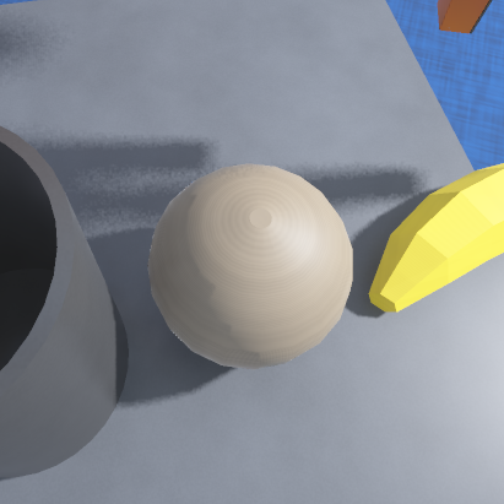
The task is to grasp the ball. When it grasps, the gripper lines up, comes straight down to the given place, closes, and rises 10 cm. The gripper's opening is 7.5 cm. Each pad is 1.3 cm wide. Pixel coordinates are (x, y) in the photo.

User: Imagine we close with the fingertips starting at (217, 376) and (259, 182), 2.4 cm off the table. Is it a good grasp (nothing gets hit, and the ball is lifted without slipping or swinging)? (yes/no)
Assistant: yes
